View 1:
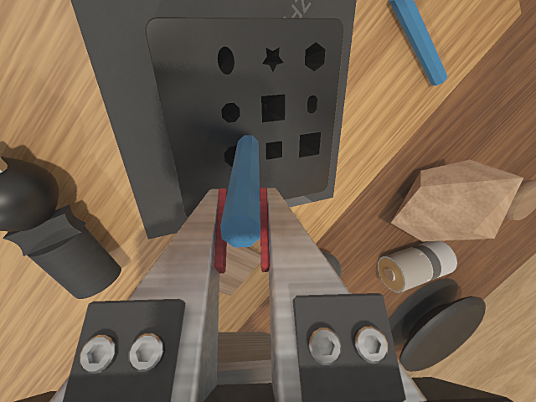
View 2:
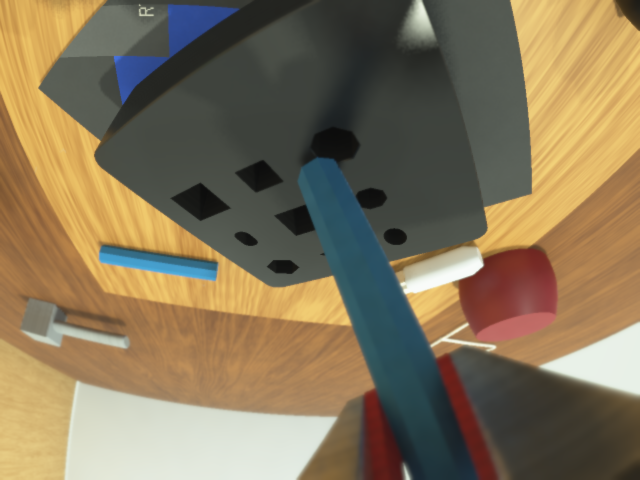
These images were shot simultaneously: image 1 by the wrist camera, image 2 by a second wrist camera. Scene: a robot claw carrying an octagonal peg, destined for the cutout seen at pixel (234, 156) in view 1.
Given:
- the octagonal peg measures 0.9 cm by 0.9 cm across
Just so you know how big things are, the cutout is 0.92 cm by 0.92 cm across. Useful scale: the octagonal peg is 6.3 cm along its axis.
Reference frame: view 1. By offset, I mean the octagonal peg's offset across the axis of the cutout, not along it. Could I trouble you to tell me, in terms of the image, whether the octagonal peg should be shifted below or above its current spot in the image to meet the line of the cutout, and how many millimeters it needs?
Below, 5 mm
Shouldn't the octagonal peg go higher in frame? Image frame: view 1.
No
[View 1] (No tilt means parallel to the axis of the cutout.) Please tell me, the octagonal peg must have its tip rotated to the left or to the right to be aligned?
To the left.
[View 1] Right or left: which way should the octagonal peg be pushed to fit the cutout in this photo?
It should be pushed to the left.
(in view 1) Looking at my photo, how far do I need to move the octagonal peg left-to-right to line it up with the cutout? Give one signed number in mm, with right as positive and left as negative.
-6 mm
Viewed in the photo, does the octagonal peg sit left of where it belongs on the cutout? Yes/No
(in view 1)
No
